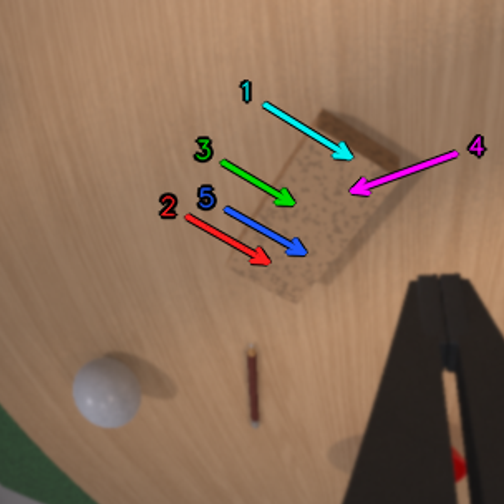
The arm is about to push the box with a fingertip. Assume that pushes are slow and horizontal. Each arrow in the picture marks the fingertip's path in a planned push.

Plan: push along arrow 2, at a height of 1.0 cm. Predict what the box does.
It slides, and turns counterclockwise by about 25° (seen from above).
